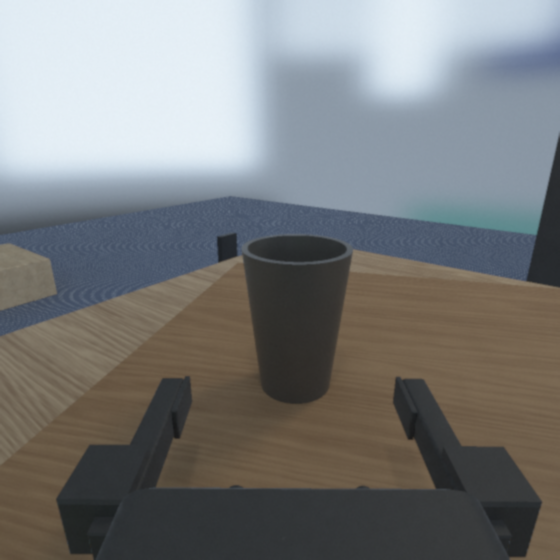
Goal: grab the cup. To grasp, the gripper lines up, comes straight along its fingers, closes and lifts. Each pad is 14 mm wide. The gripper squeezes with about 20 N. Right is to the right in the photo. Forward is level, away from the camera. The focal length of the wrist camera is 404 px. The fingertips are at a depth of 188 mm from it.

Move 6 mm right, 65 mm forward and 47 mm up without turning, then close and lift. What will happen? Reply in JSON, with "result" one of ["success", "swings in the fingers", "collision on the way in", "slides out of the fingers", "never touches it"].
{"result": "success"}

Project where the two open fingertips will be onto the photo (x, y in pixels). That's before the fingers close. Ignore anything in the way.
(218, 252) and (381, 252)

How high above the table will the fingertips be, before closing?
92 mm
